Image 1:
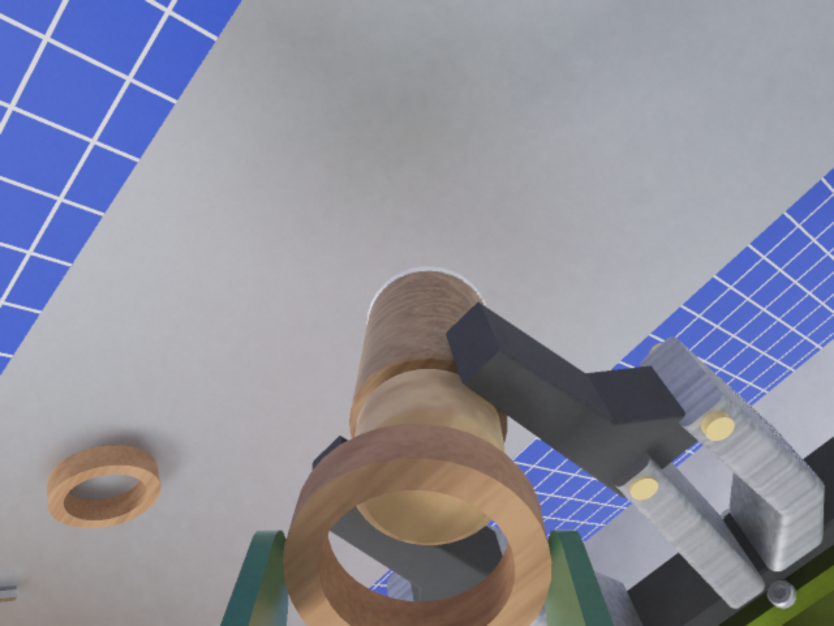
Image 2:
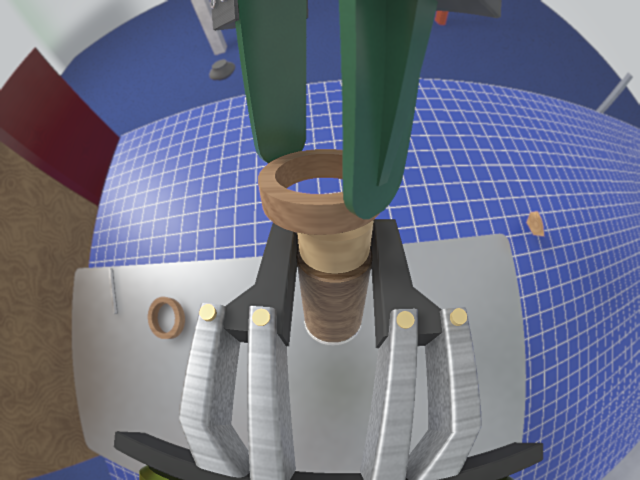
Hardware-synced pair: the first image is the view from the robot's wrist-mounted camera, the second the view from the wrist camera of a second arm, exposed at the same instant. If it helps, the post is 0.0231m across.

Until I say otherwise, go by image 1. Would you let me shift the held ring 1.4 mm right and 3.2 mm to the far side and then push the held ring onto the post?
Not yet. That move goes the wrong way. Move the held ring 1.4 mm right and 3.2 mm to the near side. Then slide it straight on.
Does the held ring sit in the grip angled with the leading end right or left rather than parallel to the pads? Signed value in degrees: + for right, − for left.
1
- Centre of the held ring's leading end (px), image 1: x=418, y=530
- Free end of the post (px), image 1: x=428, y=488
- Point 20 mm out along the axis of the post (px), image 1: x=429, y=591
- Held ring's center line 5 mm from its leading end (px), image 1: x=417, y=555
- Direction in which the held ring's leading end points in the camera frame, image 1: [0.03, -0.37, 0.93]
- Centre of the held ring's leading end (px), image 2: x=323, y=197
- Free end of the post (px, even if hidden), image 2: x=334, y=210
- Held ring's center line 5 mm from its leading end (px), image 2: x=322, y=181
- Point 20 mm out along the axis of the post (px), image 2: x=335, y=145
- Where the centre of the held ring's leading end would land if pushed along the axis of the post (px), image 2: x=323, y=212
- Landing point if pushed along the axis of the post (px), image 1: x=418, y=507
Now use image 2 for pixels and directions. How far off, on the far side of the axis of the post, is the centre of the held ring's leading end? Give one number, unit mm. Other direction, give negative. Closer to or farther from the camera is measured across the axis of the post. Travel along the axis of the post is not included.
-1.0
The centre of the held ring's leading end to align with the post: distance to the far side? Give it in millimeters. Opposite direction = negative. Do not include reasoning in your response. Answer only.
1.0
